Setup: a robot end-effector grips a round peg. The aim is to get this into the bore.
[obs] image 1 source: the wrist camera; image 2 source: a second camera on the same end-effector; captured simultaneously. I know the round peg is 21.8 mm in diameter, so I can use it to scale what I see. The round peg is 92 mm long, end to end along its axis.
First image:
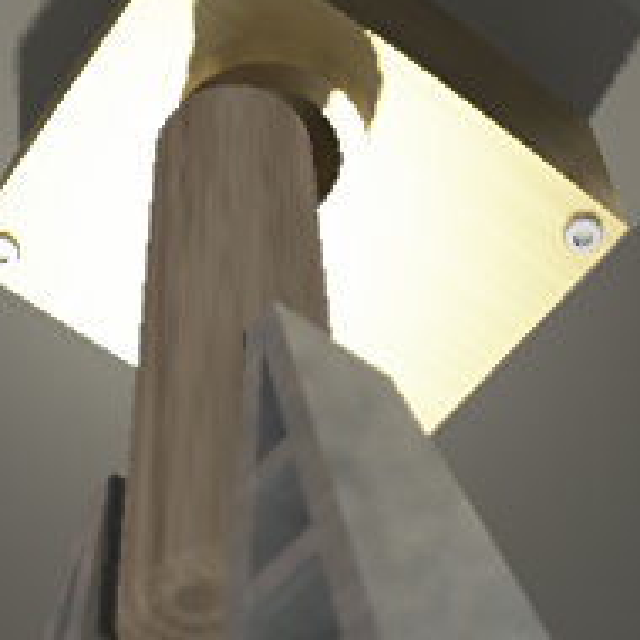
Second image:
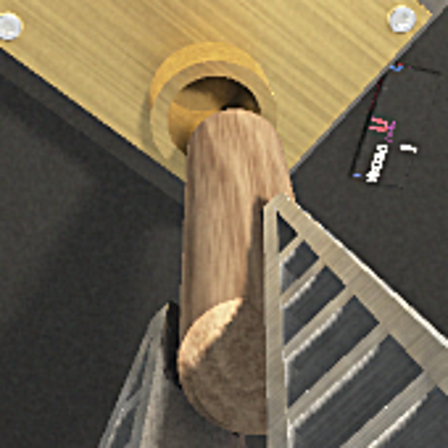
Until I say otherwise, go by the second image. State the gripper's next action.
Tilt the round peg's rear end 4 degrees right and 6 degrees to the far side, pivoting on its tip. Shift the round peg 2.7 mm left and 5.6 mm to the near side. Then guide it straight in.
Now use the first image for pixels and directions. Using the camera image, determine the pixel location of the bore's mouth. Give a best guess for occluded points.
(266, 157)
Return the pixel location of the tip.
(232, 149)
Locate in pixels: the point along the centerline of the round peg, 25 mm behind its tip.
(234, 242)
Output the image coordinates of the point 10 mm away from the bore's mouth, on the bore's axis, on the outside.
(262, 186)
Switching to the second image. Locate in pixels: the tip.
(234, 152)
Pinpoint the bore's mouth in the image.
(214, 120)
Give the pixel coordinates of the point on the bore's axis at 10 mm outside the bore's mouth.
(218, 137)
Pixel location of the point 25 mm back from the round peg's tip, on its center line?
(238, 194)
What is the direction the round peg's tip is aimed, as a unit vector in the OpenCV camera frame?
[0.06, -0.22, 0.97]
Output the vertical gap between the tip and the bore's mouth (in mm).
7.7
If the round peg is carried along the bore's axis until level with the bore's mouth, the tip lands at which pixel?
(230, 138)
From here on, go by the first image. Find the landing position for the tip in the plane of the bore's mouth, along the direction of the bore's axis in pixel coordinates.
(237, 128)
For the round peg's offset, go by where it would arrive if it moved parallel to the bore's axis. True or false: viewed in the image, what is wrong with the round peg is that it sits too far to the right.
False
